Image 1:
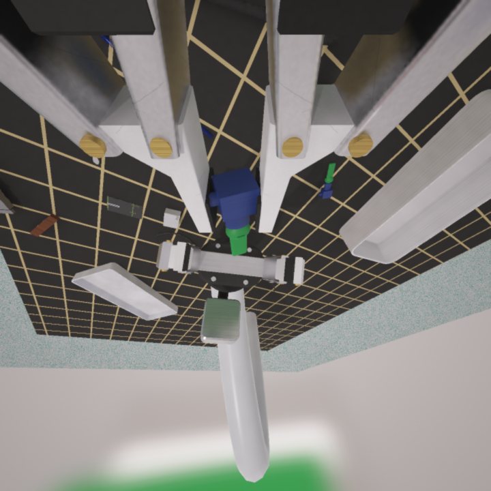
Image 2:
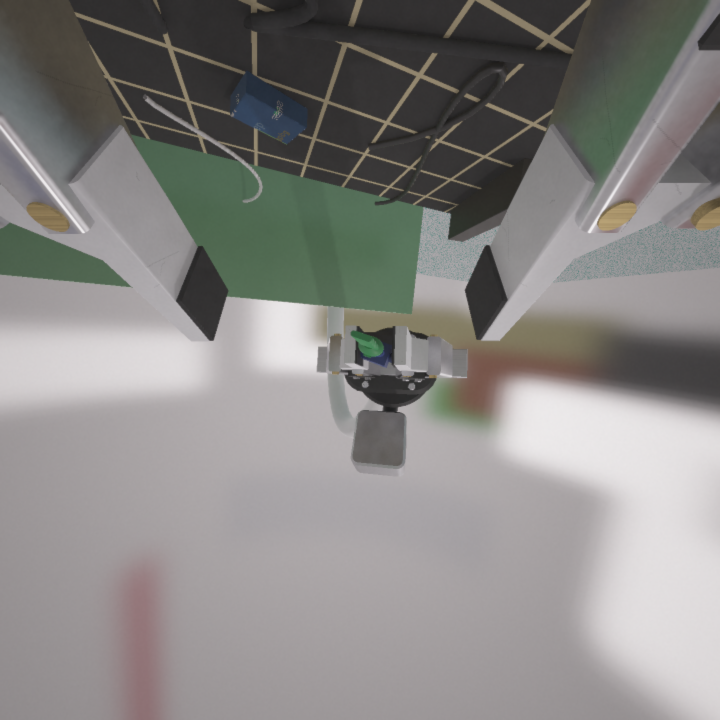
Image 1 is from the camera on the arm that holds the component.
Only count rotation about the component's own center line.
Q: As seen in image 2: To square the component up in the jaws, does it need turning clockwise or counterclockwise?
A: counterclockwise
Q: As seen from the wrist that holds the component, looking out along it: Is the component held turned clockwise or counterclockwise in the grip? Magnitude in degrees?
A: counterclockwise, 19 deg
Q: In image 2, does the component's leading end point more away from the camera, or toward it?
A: toward
